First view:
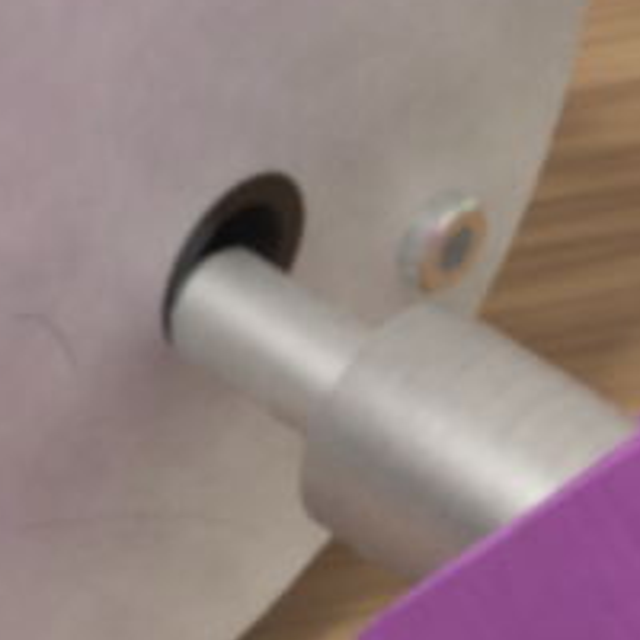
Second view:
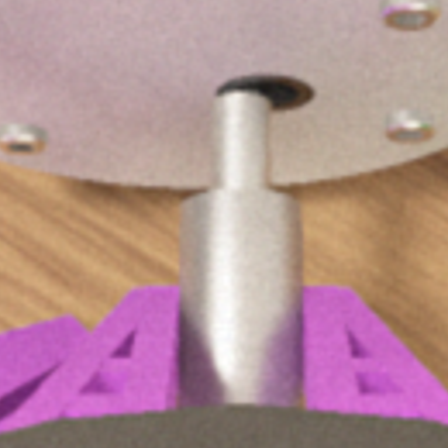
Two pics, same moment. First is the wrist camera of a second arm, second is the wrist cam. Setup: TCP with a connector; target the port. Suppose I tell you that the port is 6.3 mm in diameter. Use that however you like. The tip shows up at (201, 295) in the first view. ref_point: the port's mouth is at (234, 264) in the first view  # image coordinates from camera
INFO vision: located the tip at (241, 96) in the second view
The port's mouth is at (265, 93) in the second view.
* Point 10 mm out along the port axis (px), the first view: (401, 371)
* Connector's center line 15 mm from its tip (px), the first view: (456, 460)
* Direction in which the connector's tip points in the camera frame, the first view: [-0.73, -0.50, 0.47]
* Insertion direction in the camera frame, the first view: [-0.73, -0.50, 0.47]
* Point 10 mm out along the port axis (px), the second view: (266, 195)
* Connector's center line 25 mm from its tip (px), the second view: (241, 361)
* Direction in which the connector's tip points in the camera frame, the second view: [0.00, -0.91, 0.42]
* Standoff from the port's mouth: 0.2 mm
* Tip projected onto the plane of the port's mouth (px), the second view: (241, 95)
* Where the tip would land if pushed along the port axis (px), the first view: (198, 293)

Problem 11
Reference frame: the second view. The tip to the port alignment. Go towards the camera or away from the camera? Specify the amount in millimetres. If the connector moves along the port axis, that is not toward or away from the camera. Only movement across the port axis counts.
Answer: Towards, 0.3 mm

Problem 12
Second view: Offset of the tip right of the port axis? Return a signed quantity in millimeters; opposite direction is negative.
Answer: -2.3

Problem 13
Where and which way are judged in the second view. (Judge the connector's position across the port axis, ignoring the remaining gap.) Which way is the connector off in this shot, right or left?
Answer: It's off to the left.
